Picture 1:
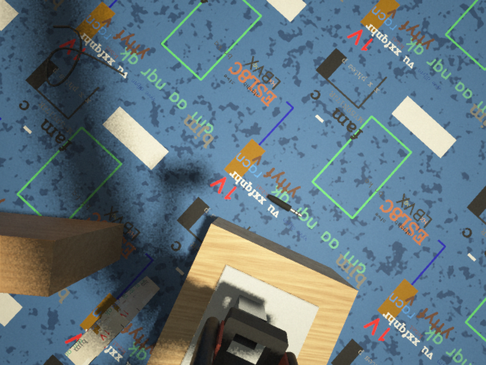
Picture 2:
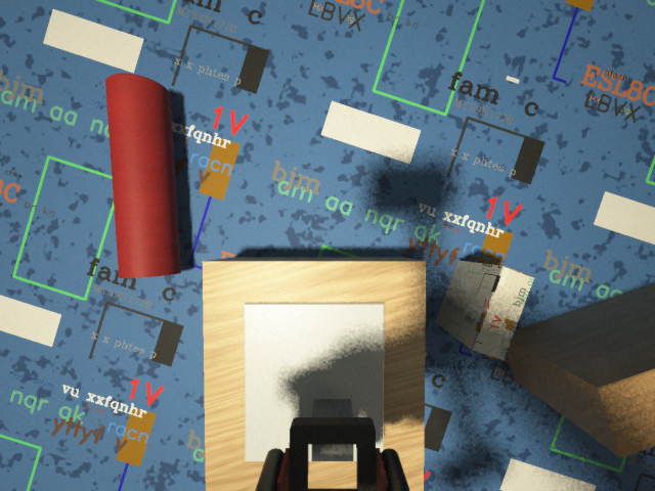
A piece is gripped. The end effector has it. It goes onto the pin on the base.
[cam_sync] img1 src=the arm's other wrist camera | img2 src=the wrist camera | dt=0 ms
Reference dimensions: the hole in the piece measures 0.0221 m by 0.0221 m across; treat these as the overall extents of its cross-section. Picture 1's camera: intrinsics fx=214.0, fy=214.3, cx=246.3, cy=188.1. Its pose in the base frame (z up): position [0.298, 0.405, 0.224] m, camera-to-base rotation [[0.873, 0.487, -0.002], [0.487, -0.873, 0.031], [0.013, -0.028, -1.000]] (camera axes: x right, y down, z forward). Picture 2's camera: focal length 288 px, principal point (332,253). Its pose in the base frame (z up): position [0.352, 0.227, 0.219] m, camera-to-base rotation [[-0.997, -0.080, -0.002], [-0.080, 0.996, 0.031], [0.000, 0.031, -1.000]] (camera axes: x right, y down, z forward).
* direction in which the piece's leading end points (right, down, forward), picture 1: [0.07, -0.14, 0.99]
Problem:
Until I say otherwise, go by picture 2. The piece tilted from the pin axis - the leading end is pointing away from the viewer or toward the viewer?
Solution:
away
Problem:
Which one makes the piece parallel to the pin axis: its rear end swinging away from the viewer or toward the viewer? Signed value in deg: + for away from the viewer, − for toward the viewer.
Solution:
11
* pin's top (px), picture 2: (332,441)
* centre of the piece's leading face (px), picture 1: (246,343)
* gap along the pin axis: 13.8 mm
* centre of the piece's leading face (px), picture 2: (332,461)
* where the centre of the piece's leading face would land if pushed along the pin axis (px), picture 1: (246,329)
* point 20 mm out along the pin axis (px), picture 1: (246,350)
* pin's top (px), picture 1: (246,329)
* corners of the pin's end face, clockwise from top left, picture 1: (238,308), (267,321), (254,350), (225,337)
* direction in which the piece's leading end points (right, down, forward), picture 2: [0.00, 0.16, 0.99]
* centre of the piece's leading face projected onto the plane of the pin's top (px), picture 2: (332,440)
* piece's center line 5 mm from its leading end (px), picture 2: (332,467)
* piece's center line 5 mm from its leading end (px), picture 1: (246,350)
